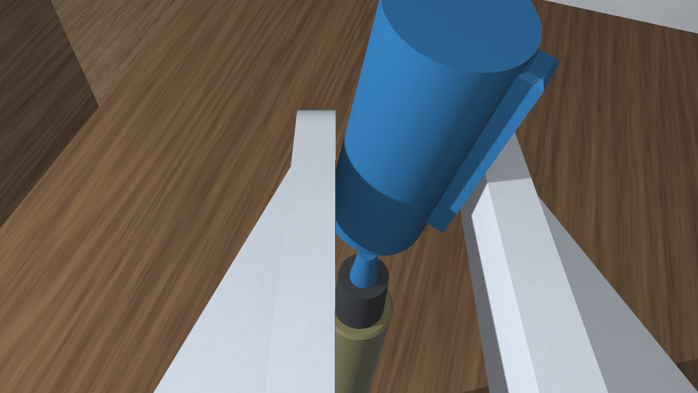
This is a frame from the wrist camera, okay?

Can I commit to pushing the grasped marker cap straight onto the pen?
No. Tilt the grasped marker cap's rear end 6.7° left and 3.9° away from the camera, pivoting on its leading end. Then push it straight on.
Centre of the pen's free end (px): (367, 252)
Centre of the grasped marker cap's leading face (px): (376, 211)
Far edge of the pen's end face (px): (369, 244)
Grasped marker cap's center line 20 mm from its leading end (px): (413, 125)
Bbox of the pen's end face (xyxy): [358, 244, 376, 260]
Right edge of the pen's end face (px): (376, 254)
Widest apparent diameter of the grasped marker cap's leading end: 99 px
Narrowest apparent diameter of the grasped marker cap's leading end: 84 px
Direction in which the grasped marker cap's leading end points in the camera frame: [-0.16, 0.50, 0.85]
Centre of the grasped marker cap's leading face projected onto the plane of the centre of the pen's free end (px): (368, 253)
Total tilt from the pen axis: 7.8°
